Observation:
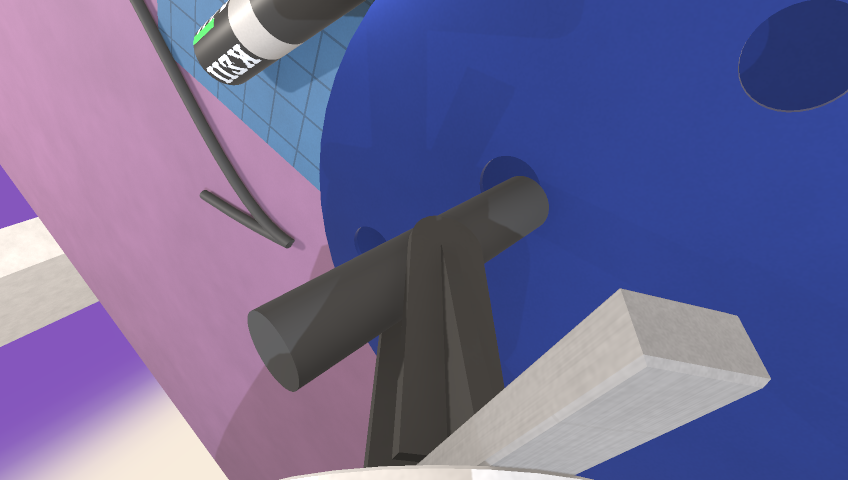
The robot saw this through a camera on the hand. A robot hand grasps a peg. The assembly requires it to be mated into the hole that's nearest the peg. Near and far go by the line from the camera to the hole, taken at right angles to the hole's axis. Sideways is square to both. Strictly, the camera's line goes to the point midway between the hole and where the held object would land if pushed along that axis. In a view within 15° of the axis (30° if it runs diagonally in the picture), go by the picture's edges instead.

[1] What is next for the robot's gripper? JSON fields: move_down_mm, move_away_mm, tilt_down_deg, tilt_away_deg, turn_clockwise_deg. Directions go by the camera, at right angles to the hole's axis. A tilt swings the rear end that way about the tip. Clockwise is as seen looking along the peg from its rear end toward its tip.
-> {"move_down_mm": -5.5, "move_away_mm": 1.4, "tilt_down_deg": 5, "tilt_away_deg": -5, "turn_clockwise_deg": 0}
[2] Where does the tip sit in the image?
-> [523, 203]
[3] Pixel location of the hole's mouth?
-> [509, 188]
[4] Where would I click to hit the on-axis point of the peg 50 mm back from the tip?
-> [387, 283]
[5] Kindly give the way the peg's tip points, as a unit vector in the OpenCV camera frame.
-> [0.68, -0.37, 0.63]
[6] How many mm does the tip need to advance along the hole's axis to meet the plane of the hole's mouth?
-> 1.2 mm
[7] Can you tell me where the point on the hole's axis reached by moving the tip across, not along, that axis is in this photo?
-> [507, 189]
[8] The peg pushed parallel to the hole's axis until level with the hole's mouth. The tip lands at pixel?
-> [525, 201]
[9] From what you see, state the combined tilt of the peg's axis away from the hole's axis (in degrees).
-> 8°
